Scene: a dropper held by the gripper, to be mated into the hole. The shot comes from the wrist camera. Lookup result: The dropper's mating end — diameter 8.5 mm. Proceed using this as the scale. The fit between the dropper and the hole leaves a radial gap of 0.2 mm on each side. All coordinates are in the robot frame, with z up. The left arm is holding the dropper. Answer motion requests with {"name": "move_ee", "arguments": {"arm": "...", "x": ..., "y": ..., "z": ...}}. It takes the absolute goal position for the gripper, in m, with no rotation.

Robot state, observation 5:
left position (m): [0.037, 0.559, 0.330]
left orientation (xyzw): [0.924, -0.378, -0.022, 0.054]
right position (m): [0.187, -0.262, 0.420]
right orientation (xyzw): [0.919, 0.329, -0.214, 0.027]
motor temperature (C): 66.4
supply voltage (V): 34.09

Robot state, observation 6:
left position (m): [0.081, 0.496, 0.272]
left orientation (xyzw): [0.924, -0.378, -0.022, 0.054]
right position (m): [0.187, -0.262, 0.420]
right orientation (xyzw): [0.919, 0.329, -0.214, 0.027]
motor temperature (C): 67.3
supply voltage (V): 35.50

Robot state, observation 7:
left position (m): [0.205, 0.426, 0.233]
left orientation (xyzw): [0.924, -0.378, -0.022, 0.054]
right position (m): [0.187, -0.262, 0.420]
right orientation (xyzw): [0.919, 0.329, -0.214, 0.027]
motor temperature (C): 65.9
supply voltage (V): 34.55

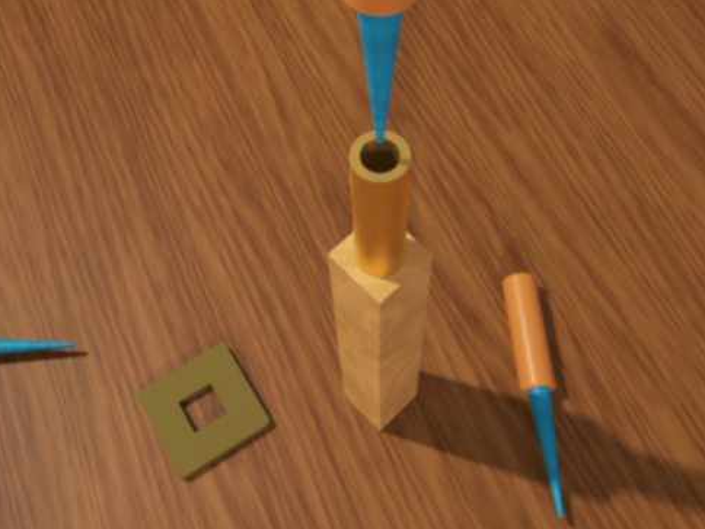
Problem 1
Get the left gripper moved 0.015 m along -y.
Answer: {"name": "move_ee", "arguments": {"arm": "left", "x": 0.205, "y": 0.411, "z": 0.233}}
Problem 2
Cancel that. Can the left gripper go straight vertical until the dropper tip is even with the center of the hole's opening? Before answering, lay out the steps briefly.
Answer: Now at [0.205, 0.426, 0.233]
Move by [0.000, 0.000, -0.006]
x: 0.205 + 0.000 = 0.205
y: 0.426 + 0.000 = 0.426
z: 0.233 - 0.006 = 0.227
Answer: {"name": "move_ee", "arguments": {"arm": "left", "x": 0.205, "y": 0.426, "z": 0.227}}
